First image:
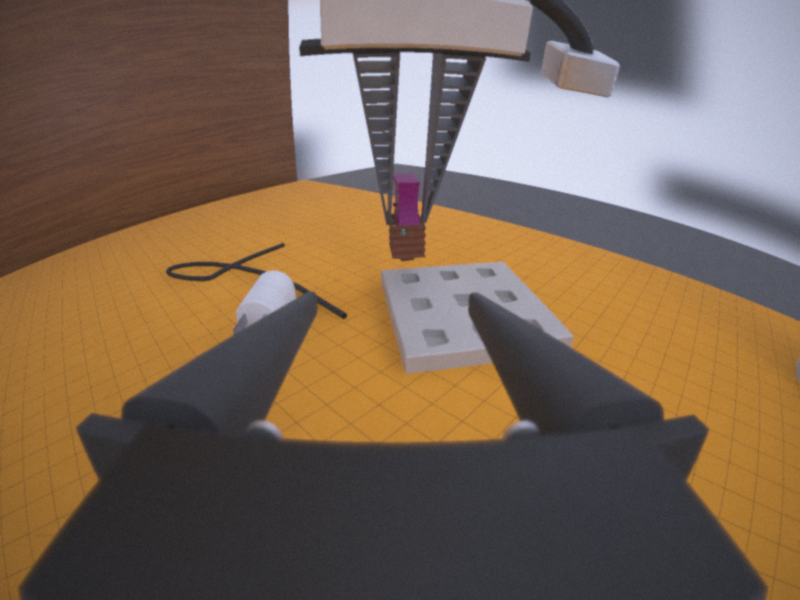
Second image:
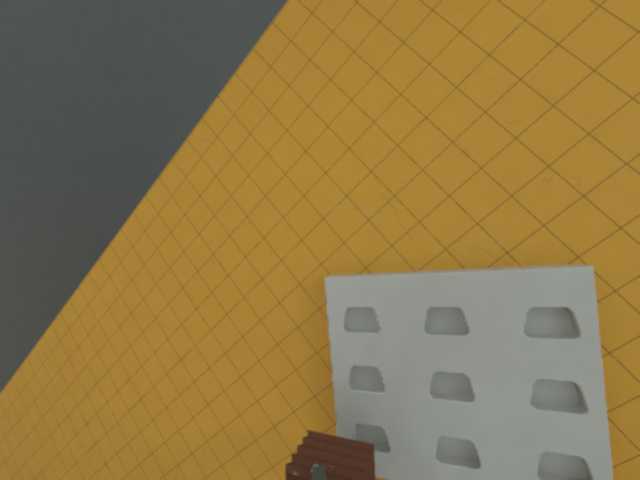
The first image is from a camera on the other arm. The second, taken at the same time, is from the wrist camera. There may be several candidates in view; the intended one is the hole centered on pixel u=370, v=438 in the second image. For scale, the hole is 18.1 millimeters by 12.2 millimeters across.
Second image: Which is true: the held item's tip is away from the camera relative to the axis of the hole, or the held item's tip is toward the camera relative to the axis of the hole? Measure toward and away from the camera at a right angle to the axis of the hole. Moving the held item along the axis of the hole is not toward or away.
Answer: Away

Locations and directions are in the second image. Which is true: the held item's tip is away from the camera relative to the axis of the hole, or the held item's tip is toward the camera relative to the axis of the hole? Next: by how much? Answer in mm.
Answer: Away, 4.7 mm
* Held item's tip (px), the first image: (406, 257)
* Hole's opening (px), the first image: (410, 277)
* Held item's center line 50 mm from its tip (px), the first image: (405, 189)
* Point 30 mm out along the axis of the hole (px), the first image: (410, 238)
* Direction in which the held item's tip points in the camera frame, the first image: [0.01, 0.88, 0.47]
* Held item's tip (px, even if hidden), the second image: (343, 453)
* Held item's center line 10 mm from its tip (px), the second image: (337, 470)
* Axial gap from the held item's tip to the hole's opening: 11.7 mm
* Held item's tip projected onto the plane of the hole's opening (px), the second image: (350, 436)
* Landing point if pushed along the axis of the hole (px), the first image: (406, 272)

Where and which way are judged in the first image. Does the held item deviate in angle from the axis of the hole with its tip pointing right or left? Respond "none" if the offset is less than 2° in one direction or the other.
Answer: none

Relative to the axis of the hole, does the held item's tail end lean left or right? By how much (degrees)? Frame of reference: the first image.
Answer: 0°
